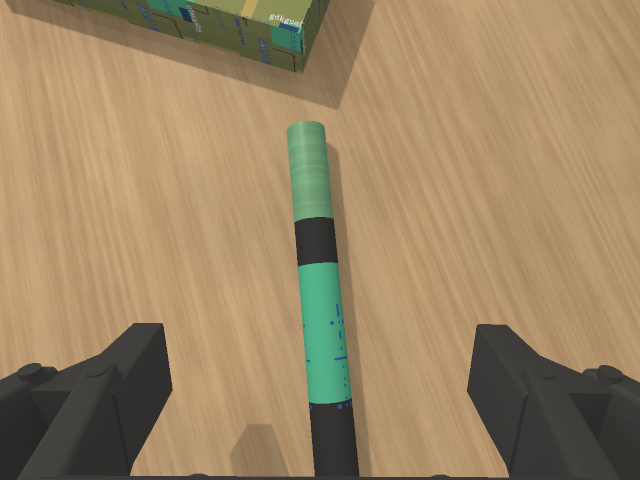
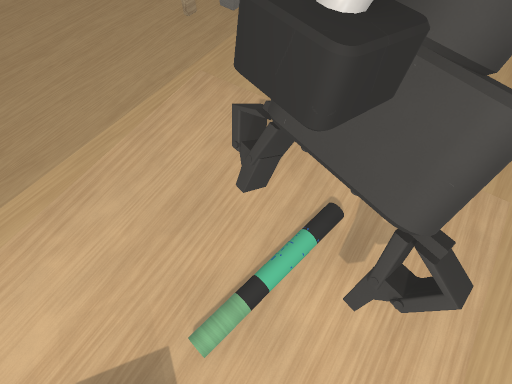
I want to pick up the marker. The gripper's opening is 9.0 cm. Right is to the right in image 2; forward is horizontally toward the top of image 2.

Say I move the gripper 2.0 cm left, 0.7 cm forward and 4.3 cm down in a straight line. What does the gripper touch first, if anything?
The table
